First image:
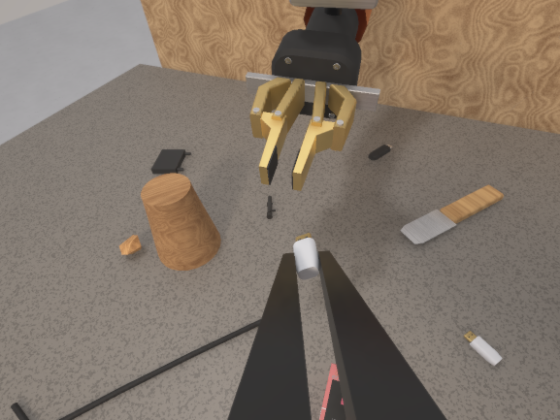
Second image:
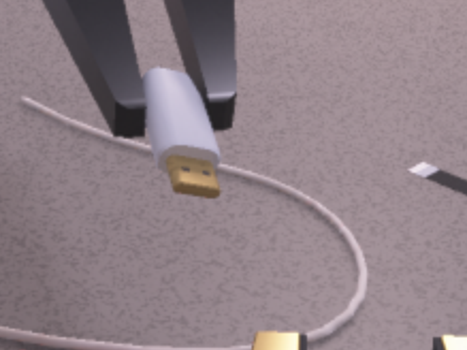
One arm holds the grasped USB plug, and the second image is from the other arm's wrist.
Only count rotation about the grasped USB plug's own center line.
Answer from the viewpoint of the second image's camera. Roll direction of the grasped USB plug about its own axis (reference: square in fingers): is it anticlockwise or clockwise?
Clockwise
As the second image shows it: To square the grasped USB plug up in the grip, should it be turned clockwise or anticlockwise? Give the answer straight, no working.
Anticlockwise
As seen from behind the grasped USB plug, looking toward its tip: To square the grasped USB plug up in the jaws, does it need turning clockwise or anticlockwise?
Clockwise
